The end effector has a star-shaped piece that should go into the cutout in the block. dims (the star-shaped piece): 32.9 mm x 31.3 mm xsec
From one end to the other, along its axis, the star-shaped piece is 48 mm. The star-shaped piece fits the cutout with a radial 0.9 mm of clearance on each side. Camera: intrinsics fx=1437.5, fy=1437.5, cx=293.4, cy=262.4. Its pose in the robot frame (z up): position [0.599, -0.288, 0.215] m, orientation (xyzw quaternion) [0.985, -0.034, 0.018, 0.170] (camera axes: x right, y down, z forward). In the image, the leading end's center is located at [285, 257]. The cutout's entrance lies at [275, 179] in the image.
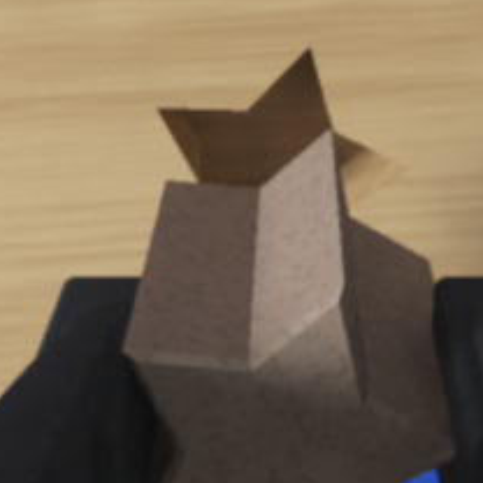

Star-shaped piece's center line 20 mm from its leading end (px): [284, 326]
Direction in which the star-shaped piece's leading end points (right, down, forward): [0.00, -0.38, 0.93]
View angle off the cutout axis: 16°
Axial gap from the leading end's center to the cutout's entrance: 26.9 mm
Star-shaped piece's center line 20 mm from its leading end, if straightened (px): [293, 318]
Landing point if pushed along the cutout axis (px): [277, 193]
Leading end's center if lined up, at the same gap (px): [283, 241]
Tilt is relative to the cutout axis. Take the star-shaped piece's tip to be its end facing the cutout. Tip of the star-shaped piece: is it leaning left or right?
Right.
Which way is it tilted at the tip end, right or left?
right
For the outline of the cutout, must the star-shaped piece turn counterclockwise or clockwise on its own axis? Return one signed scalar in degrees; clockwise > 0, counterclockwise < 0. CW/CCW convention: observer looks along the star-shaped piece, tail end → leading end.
-3
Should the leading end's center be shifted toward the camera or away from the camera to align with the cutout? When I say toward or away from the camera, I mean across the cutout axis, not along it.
Toward
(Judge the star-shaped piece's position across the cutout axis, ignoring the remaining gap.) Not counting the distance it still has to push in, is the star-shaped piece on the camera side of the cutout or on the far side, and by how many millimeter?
On the far side, 2.1 mm.
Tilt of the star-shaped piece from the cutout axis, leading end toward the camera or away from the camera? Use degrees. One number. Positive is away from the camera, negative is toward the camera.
-2
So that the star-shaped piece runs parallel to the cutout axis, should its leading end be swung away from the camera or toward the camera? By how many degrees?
2° away
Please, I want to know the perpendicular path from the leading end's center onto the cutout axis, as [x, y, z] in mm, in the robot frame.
[-0.1, 2.1, 0.0]
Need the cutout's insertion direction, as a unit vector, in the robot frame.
[0.00, 0.00, -1.00]
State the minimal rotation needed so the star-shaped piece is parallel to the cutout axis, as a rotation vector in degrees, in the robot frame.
[-2, 3, 0]
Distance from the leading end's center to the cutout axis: 2.1 mm
